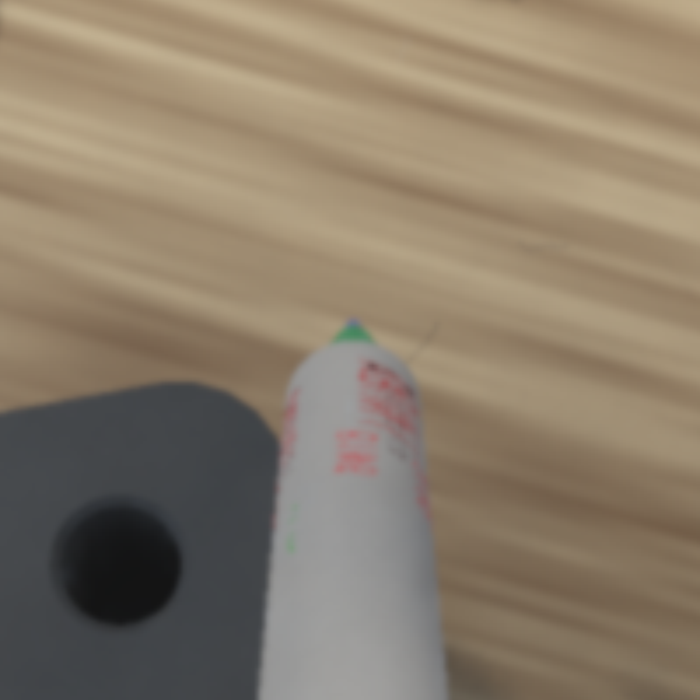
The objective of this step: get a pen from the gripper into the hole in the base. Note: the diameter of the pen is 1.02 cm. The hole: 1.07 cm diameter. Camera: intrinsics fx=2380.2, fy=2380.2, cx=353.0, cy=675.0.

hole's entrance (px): x=120, y=564
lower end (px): x=353, y=324
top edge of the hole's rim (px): x=120, y=503
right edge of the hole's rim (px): x=181, y=564
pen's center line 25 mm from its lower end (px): x=353, y=410
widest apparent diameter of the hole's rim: 123 px
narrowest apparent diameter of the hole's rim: 119 px
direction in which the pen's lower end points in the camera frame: [0.00, -0.39, 0.92]
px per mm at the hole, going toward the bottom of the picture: 11.3
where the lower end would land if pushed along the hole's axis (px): x=353, y=353
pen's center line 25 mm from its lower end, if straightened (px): x=353, y=231
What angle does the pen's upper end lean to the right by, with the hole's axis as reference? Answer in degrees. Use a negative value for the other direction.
0
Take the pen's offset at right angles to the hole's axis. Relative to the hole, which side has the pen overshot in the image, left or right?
Right
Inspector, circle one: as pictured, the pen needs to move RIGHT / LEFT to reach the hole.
Left
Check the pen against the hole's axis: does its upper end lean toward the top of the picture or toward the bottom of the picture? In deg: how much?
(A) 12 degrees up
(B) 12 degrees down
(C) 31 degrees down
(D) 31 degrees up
C
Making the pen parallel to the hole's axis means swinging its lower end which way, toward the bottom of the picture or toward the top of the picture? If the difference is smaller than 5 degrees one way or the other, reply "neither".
down
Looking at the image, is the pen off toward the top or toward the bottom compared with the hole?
It's off toward the top of the image.
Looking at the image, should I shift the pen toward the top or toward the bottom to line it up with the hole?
Shift it toward the bottom of the image.
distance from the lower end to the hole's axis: 27.8 mm
